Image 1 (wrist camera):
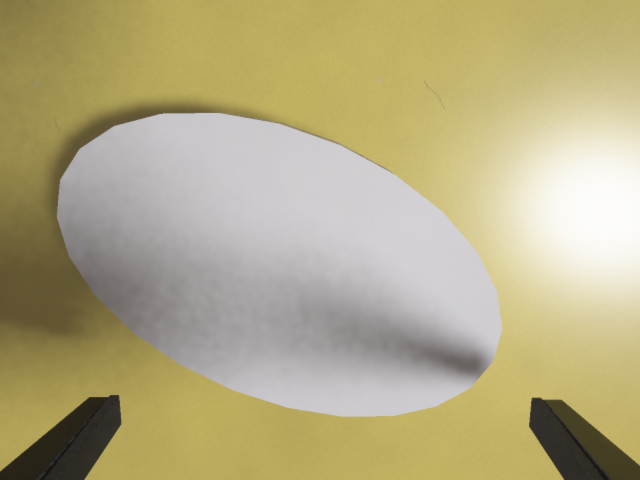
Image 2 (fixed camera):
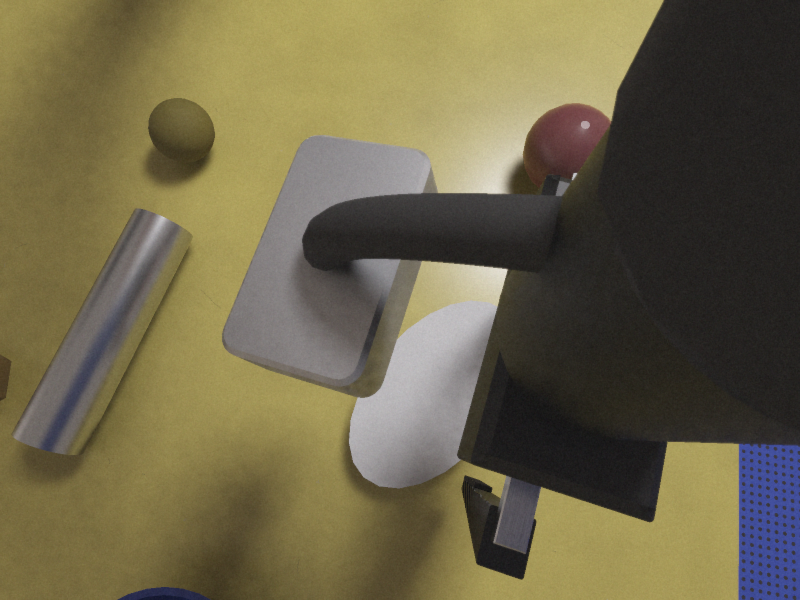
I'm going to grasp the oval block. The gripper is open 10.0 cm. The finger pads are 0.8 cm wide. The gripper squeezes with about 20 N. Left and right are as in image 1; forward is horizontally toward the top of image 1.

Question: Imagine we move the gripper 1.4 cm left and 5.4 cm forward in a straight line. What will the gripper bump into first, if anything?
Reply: Nothing
